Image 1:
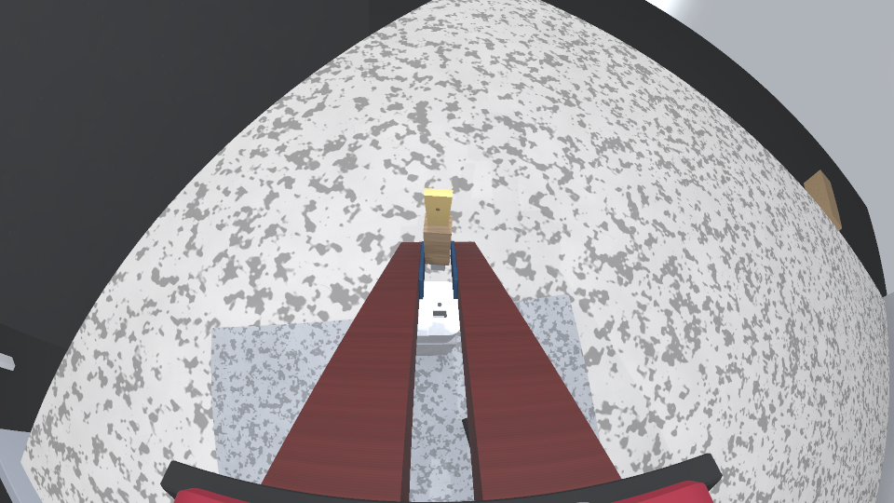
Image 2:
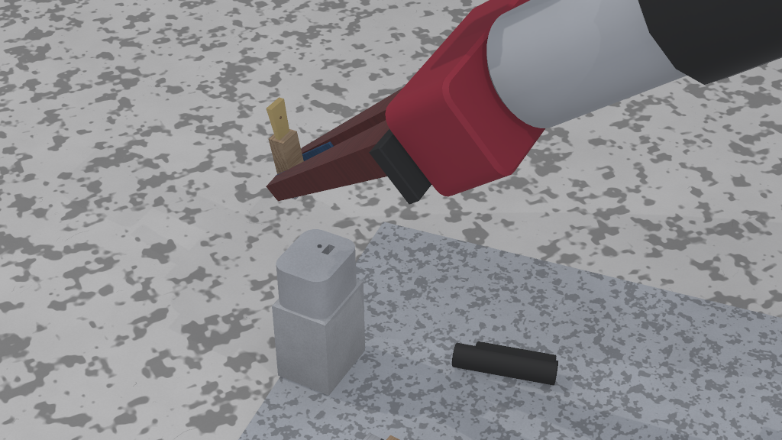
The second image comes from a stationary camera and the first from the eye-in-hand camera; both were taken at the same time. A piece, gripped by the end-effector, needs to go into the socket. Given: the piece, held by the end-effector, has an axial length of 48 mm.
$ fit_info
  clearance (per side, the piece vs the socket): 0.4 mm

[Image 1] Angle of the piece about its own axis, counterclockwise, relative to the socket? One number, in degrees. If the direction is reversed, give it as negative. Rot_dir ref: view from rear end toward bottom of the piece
-6

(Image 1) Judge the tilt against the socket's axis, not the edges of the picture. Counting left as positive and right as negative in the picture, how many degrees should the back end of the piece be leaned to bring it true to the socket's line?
-7°

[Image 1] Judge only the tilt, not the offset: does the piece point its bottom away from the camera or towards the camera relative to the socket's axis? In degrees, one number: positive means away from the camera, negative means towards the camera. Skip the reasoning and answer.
-3

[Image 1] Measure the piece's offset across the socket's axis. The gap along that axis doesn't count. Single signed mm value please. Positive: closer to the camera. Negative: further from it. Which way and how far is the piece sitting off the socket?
-10

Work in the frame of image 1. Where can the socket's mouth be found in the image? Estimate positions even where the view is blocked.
(439, 313)

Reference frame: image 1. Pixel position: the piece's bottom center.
(437, 267)

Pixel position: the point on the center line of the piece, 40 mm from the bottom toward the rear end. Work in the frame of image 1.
(438, 208)

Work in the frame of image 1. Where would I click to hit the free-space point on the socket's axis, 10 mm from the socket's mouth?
(442, 308)

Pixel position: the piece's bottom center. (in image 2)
(297, 195)

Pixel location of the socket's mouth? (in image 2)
(328, 249)

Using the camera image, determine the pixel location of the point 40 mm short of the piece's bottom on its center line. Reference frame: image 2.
(278, 119)

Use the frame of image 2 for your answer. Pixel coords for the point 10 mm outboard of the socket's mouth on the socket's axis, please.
(327, 231)

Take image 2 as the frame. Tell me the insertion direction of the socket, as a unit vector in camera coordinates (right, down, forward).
[0.01, 0.79, 0.61]

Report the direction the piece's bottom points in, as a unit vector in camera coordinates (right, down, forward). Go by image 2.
[0.14, 0.76, 0.64]

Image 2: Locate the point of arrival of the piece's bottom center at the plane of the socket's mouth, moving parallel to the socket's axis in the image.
(300, 245)

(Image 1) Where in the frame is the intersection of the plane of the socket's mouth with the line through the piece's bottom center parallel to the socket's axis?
(431, 289)
